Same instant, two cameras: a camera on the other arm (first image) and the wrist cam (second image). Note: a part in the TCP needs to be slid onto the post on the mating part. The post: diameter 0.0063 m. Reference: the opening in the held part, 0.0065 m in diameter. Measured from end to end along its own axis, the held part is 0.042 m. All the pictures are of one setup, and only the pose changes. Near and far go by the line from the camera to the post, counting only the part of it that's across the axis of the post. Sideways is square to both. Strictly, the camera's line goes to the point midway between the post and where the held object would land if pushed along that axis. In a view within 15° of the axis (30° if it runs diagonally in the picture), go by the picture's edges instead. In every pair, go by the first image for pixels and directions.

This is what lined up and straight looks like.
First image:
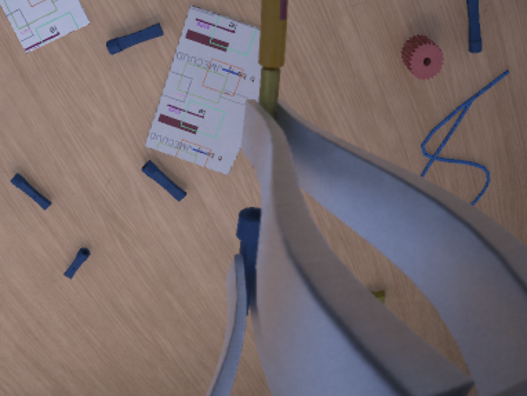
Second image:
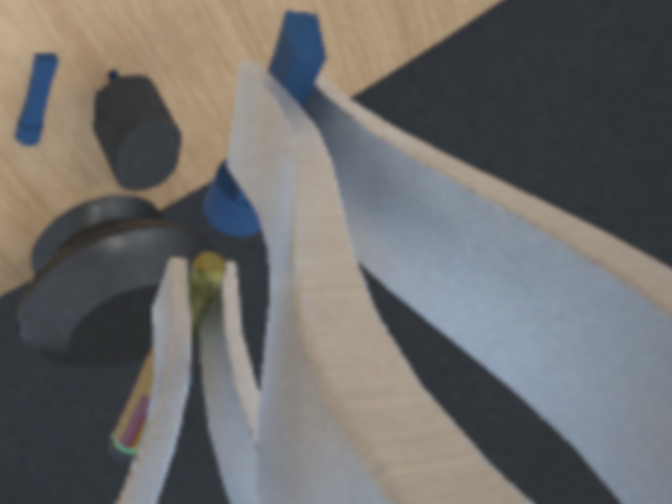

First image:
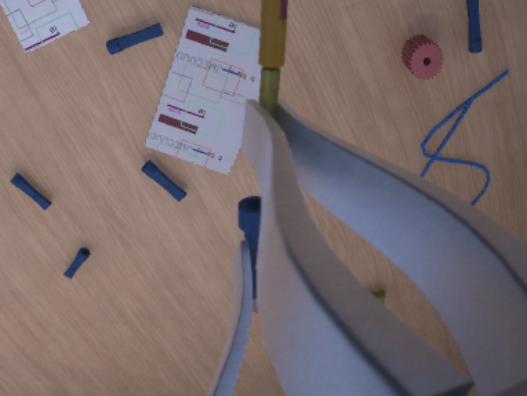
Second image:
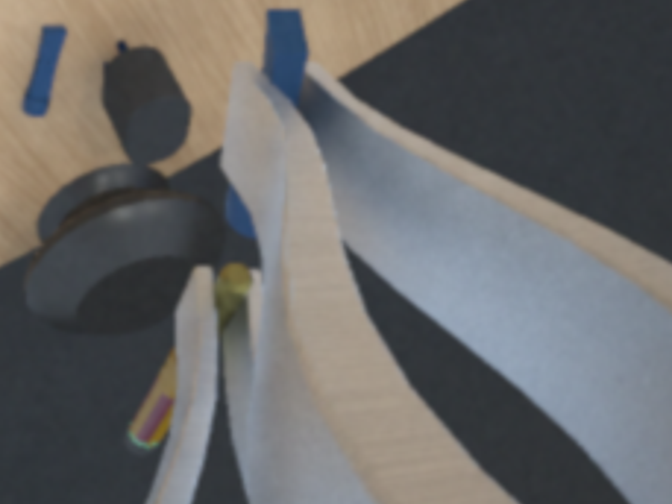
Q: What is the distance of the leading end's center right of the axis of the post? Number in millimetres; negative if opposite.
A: -1.0
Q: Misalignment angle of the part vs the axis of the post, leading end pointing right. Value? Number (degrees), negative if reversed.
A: -7
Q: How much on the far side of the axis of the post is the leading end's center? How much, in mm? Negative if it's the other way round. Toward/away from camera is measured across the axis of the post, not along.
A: 3.8
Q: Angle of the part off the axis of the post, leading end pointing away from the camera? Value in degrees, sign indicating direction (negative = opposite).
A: -8
